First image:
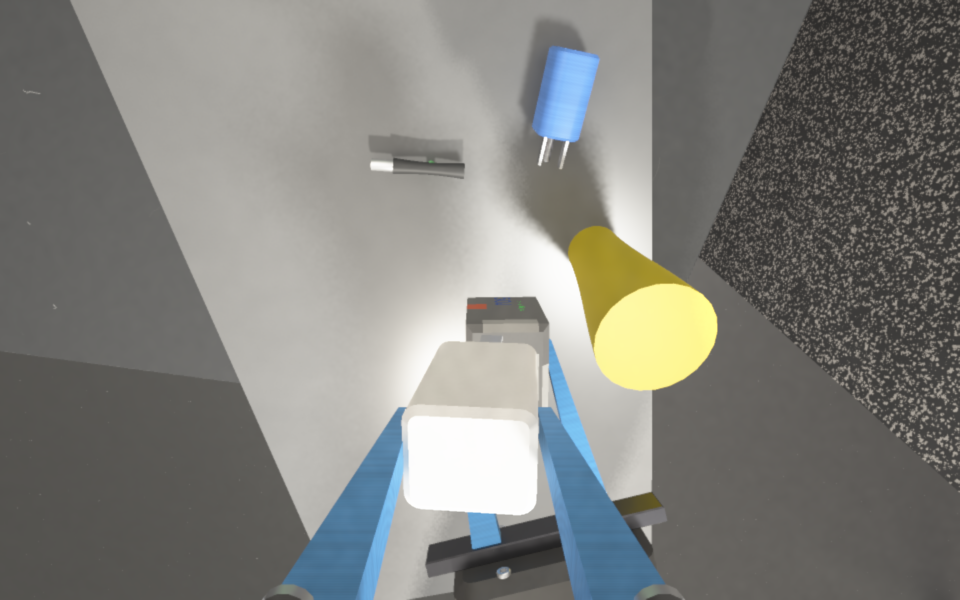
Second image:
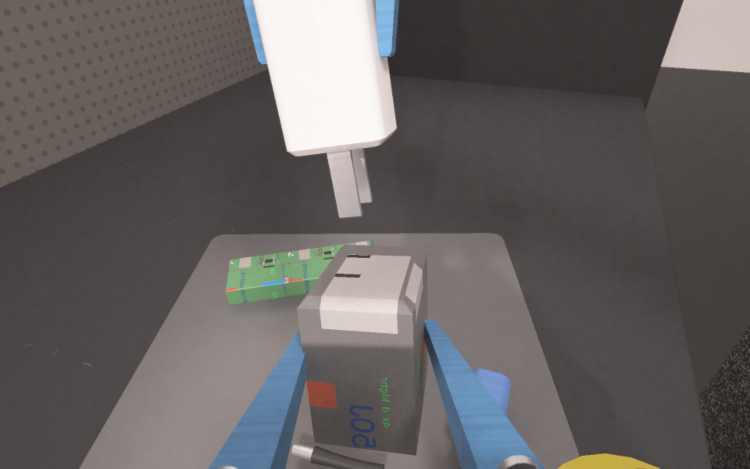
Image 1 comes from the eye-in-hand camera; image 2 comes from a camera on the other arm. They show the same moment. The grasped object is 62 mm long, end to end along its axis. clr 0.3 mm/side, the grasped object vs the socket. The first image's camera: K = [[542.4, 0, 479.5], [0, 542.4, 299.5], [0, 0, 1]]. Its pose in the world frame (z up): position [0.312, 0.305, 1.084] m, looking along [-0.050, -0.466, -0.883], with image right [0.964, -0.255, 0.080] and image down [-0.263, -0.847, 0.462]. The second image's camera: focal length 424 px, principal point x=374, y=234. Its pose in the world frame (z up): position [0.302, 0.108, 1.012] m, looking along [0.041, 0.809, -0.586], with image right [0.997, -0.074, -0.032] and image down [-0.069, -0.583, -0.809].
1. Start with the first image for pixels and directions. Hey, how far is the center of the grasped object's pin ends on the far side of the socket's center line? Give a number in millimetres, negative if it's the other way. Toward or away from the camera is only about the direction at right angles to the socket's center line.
-11

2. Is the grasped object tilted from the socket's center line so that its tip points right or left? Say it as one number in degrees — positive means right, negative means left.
5.9

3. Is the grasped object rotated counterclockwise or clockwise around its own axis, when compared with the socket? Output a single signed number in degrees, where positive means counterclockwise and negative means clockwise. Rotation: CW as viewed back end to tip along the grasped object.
-0.9
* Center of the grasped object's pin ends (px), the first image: x=491, y=357
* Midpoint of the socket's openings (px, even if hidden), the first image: x=493, y=376
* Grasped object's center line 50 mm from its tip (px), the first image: x=474, y=434
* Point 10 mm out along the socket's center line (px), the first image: x=494, y=387
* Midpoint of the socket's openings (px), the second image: x=353, y=265
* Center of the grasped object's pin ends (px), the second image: x=356, y=209
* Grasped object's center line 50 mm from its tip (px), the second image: x=322, y=19
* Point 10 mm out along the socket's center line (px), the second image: x=350, y=231
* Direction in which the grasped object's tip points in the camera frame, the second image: [0.16, 0.93, 0.34]
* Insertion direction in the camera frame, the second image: [0.05, 0.94, 0.35]
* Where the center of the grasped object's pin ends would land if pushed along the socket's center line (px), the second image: x=359, y=250
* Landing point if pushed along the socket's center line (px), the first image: x=490, y=344

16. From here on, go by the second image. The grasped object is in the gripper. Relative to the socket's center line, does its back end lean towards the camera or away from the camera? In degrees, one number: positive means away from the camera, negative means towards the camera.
0.6

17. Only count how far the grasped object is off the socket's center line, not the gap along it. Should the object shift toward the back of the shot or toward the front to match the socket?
Toward the front
